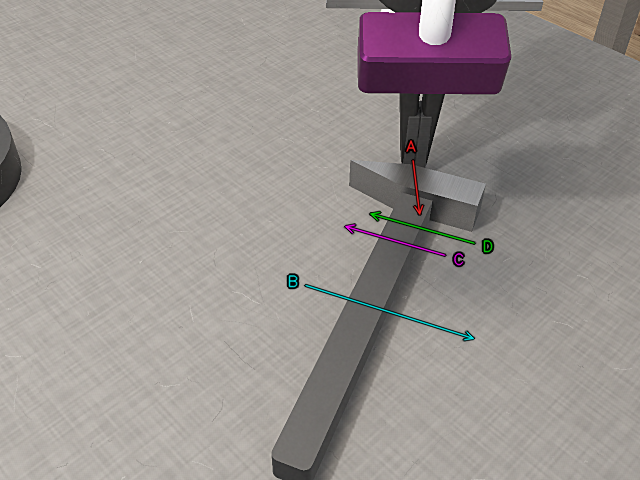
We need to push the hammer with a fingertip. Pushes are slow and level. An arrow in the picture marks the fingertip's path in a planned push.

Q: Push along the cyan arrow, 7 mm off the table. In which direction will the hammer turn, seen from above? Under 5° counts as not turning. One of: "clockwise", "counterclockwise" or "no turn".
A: counterclockwise
